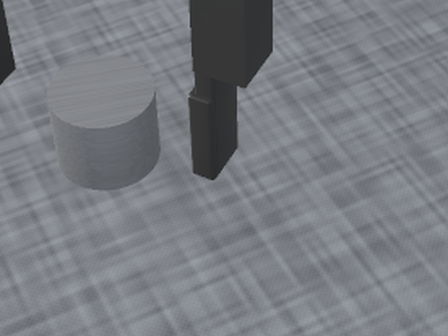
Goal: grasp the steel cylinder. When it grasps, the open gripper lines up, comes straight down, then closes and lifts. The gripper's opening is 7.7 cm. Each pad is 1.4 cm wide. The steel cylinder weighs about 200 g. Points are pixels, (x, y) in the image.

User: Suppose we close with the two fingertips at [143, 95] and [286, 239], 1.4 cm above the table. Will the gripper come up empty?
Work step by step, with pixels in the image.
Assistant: Way in: a finger hits the steel cylinder at [121, 68].
Answer: Yes
